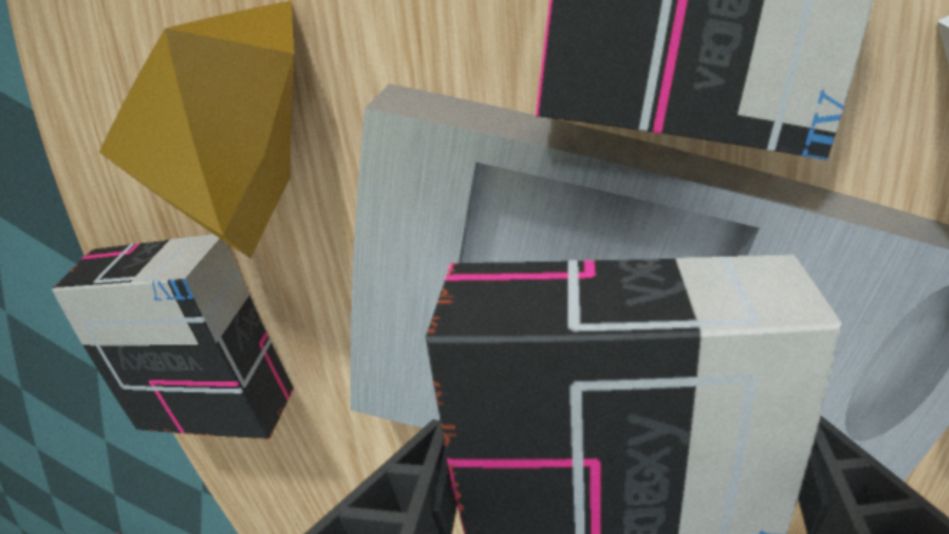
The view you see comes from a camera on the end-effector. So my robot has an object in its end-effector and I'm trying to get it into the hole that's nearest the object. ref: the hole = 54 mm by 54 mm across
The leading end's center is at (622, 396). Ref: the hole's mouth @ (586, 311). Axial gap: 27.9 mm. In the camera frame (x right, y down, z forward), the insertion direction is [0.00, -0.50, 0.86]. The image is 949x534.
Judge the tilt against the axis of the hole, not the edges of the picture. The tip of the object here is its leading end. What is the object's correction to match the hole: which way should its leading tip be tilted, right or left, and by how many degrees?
Right, 3 degrees

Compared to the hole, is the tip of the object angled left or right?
Left.

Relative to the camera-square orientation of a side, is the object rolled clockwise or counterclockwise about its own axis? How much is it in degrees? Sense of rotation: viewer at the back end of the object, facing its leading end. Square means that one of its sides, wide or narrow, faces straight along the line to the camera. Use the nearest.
Clockwise, 7 degrees

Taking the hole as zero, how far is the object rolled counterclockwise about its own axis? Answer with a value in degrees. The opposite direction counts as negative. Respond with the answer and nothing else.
14

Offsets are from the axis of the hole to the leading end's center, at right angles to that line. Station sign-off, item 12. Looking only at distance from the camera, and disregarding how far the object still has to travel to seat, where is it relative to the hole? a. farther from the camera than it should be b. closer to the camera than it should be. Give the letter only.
b

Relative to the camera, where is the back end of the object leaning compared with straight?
Toward the camera

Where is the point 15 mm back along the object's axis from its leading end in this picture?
(630, 459)

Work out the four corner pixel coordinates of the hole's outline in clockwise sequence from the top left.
(475, 161), (759, 227), (671, 421), (441, 377)

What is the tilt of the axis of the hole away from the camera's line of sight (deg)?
37 degrees

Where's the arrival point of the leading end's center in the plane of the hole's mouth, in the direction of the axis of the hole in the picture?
(618, 295)

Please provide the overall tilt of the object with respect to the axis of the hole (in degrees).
7 degrees
